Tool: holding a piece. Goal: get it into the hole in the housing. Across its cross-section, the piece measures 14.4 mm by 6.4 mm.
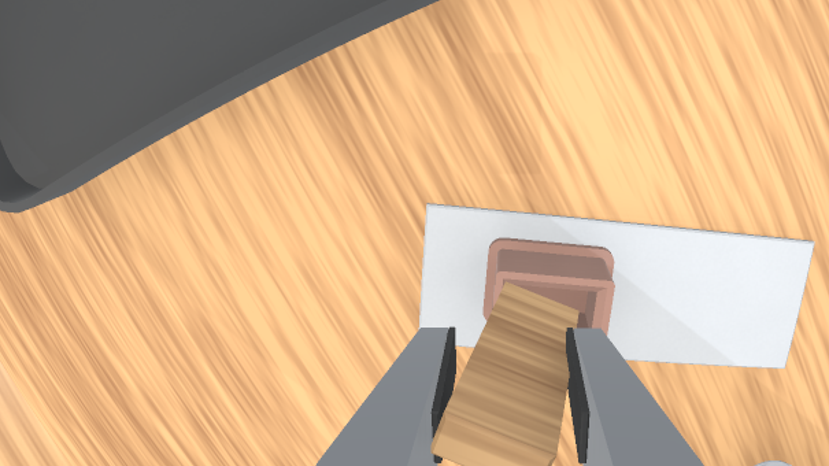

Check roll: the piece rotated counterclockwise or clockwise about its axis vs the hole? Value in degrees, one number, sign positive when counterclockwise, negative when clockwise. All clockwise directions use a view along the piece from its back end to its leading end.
-15
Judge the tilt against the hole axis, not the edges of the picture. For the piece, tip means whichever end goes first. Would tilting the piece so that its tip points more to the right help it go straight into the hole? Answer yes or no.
no
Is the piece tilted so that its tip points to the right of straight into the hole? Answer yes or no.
yes
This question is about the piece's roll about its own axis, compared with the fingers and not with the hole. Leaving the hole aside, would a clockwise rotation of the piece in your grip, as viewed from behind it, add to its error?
Yes
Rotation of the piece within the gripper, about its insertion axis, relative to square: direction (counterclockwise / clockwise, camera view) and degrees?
clockwise, 20°
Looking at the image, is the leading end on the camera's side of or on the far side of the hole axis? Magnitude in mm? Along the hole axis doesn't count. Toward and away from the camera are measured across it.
6.2 mm to the camera's side
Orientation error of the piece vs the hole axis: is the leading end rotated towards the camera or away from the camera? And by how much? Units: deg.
2 deg away
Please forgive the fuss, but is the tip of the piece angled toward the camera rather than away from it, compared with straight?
No
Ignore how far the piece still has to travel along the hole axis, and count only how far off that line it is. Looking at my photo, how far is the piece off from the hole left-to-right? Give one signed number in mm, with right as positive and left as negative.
-2.9 mm
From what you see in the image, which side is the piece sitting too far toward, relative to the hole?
The left
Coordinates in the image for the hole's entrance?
[551, 313]
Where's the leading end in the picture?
[536, 310]
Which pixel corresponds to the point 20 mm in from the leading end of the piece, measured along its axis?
[522, 356]
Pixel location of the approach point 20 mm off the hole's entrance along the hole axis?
[557, 356]
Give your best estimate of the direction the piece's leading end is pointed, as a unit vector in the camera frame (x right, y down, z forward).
[0.15, -0.25, 0.96]
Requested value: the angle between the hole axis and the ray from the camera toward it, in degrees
23
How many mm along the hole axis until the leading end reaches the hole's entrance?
12.3 mm
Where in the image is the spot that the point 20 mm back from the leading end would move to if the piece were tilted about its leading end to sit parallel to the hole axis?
[540, 358]
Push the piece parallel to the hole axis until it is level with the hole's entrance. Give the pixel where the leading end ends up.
[534, 287]
